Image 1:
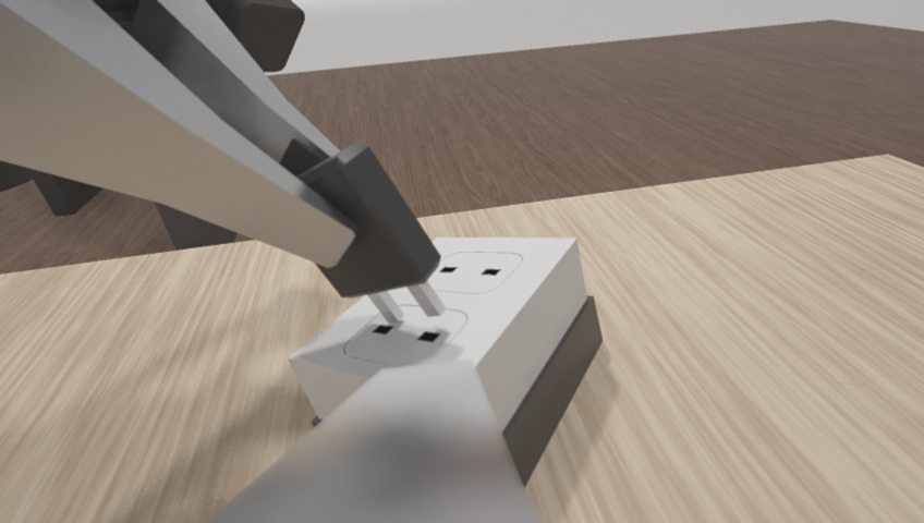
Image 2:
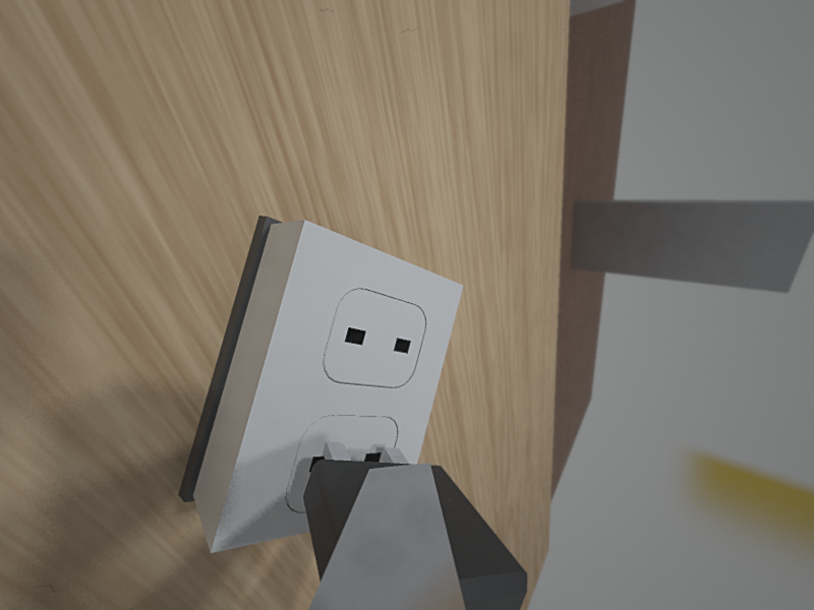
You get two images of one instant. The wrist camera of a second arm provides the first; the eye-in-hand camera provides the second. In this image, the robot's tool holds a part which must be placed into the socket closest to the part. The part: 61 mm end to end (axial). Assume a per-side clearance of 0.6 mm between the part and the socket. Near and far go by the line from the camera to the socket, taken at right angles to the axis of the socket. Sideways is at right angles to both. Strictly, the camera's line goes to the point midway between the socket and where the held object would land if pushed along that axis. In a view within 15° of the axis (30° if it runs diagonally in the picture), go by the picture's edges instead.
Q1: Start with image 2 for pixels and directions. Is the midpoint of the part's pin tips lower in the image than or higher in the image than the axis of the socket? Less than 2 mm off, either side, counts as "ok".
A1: Higher

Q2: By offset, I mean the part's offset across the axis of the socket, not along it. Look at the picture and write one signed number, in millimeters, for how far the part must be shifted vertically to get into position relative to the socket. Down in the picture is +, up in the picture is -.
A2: +6 mm

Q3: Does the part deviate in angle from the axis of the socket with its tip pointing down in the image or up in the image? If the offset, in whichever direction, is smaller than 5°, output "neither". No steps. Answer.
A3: Up

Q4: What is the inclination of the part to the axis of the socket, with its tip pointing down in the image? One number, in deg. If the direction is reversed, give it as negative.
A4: -14

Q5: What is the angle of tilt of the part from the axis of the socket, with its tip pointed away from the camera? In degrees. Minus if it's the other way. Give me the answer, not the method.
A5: 7

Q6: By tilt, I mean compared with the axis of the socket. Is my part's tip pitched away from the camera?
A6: Yes.

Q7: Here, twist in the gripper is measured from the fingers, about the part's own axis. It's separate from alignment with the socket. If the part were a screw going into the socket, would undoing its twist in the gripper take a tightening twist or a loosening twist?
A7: It would take a loosening twist of 28 degrees.

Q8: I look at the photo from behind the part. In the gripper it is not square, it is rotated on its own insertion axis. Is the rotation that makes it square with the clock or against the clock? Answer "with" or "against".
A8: against
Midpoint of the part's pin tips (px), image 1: (416, 316)
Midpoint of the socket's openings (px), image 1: (404, 332)
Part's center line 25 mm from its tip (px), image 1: (376, 262)
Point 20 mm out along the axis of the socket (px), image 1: (386, 285)
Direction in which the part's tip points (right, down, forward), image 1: [0.50, 0.77, 0.38]
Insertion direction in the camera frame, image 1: [0.26, 0.86, 0.44]
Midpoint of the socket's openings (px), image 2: (348, 461)
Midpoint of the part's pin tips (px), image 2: (362, 450)
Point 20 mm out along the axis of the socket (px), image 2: (379, 491)
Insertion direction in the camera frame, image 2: [-0.63, -0.13, 0.76]
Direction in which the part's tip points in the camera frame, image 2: [-0.41, -0.20, 0.89]
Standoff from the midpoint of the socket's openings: 0.3 cm
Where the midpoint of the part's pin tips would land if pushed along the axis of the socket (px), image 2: (357, 445)
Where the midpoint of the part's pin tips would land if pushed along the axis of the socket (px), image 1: (419, 324)

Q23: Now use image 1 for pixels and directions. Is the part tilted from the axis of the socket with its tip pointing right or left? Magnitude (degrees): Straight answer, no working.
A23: 15° right

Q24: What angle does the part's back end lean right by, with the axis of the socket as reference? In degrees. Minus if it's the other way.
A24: -15
